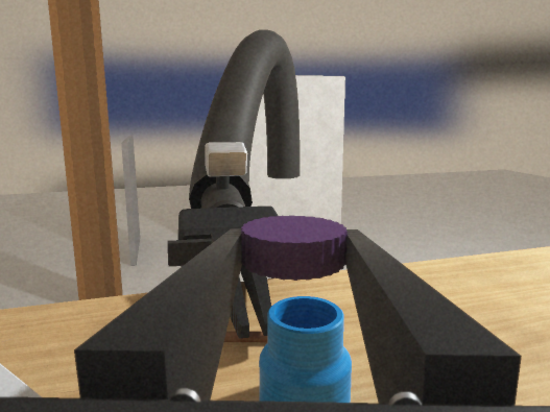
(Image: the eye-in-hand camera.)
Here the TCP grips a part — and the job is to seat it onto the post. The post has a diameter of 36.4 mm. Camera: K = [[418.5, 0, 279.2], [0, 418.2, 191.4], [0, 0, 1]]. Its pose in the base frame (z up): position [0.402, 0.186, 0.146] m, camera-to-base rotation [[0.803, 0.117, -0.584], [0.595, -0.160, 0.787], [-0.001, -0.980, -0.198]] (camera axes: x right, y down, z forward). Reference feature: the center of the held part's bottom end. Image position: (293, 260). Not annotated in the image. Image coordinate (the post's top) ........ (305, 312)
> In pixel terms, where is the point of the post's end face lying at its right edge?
(342, 313)
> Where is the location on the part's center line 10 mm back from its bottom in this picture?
(293, 237)
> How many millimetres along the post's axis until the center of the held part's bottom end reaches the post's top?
33 mm
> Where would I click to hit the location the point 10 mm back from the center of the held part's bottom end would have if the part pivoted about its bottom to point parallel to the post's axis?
(293, 237)
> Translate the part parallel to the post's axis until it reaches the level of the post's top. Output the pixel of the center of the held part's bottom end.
(293, 333)
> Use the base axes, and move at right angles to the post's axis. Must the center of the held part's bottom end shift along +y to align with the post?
Yes
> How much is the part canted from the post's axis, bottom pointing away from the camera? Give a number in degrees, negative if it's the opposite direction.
-1
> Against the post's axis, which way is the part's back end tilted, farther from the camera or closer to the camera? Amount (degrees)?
Farther, 1°
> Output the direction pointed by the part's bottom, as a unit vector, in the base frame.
[0.01, -0.02, -1.00]
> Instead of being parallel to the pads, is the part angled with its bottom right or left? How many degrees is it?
Left, 1°
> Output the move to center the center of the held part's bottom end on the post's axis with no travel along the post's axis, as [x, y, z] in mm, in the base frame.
[-6.1, 19.3, 0.0]
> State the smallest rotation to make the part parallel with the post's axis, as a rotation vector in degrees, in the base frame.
[1, 0, 0]
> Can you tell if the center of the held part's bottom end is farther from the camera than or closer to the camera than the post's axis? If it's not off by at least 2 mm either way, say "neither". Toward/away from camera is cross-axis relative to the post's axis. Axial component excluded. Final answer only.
Closer
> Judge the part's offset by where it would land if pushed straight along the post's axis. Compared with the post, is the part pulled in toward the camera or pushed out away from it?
Pulled in
